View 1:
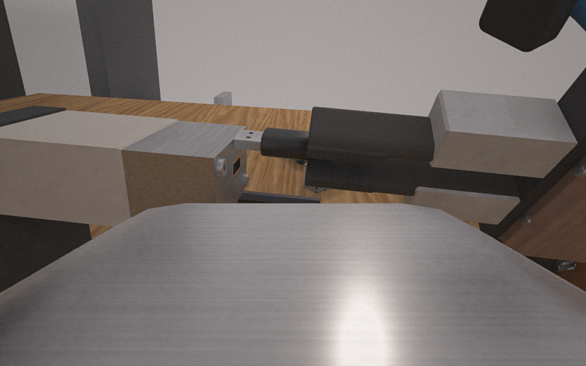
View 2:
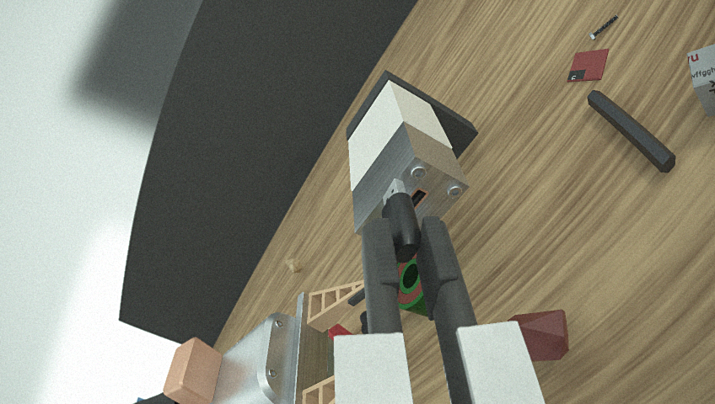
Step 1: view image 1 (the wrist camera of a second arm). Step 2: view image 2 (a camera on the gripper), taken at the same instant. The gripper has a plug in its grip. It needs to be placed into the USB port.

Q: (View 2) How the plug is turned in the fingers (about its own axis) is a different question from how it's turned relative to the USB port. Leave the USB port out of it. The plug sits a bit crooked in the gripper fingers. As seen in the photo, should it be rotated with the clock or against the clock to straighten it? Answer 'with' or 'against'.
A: against

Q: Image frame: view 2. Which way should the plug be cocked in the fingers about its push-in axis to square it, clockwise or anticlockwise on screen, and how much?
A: anticlockwise, 24°

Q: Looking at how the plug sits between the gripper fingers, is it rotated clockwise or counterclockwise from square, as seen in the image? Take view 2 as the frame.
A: Clockwise

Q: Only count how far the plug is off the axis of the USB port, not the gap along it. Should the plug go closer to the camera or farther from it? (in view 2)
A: Farther

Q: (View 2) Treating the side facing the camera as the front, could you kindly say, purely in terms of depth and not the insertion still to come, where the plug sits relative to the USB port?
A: In front of it

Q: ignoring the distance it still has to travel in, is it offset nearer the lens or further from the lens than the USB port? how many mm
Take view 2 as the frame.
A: nearer the lens, 9.5 mm

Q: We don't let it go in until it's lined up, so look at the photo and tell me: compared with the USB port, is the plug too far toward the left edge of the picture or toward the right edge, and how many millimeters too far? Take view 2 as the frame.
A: Toward the left edge, 8.7 mm

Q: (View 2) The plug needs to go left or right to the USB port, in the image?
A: Right

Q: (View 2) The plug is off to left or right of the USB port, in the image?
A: Left

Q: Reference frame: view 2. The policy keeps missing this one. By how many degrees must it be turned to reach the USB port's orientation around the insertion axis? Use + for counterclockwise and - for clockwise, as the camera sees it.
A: -7°

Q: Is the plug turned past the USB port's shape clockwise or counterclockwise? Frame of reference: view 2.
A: counterclockwise

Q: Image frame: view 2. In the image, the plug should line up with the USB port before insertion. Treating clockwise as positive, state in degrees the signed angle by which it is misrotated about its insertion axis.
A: -7°
